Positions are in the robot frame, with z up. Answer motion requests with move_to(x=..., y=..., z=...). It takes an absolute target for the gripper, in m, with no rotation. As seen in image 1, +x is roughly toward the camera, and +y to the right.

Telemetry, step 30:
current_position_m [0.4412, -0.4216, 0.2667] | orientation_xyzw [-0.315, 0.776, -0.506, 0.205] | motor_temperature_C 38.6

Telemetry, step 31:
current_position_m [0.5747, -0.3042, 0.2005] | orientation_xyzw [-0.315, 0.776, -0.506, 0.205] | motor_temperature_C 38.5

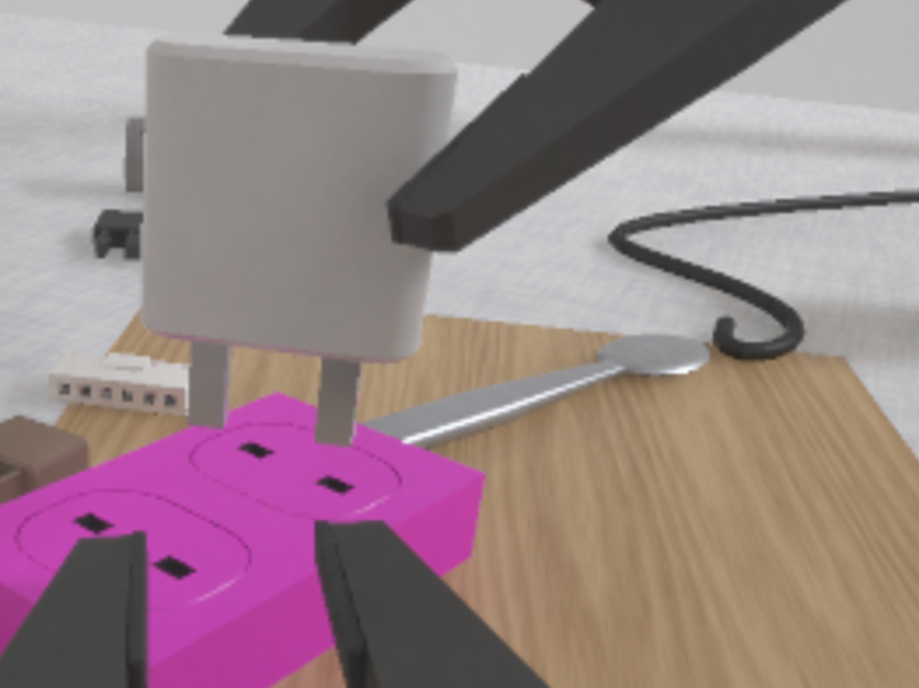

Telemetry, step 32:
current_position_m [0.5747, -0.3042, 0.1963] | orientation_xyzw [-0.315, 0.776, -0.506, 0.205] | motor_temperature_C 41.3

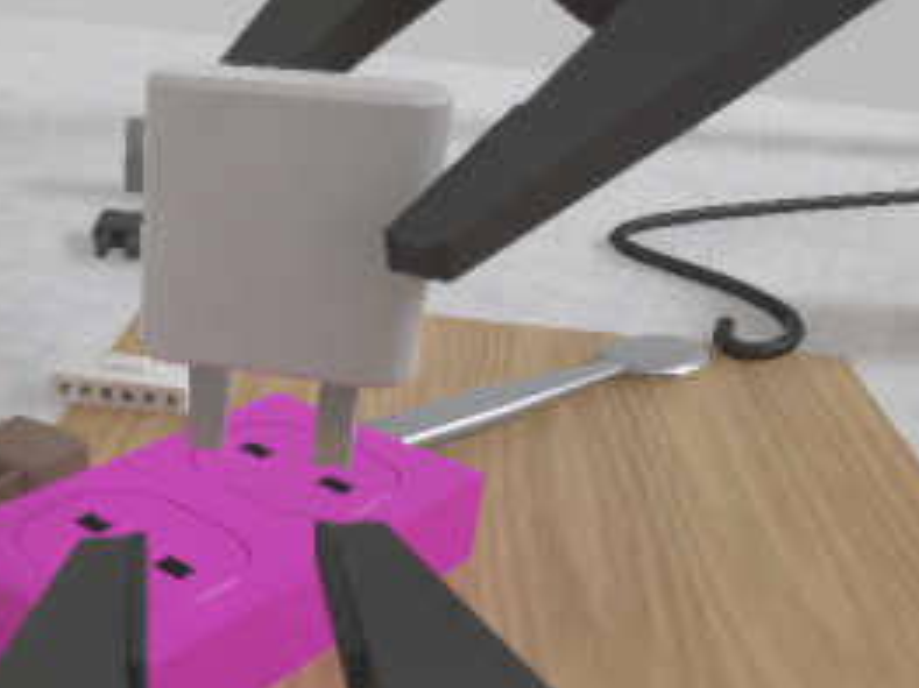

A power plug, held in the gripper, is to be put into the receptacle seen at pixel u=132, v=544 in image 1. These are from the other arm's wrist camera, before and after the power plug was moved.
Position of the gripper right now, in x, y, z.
[0.5747, -0.3042, 0.1963]
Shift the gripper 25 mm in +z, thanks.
move_to(x=0.5747, y=-0.3042, z=0.2213)
